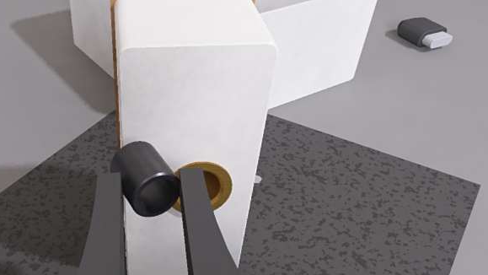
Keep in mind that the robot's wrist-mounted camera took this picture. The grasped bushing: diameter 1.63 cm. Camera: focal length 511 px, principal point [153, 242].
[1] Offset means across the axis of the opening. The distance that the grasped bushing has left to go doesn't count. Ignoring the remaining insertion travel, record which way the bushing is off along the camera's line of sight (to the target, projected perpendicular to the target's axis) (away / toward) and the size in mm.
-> Toward, 28.7 mm

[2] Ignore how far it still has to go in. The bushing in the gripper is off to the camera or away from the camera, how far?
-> To the camera, 28.7 mm.

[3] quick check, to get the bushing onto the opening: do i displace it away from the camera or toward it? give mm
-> away from the camera, 28.7 mm

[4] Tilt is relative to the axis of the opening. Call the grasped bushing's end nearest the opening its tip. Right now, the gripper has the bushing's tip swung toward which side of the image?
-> Left

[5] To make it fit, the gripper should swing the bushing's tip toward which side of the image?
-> Right

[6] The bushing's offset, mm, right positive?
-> -20.7 mm

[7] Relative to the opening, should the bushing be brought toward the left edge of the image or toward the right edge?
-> It should be brought toward the right edge.
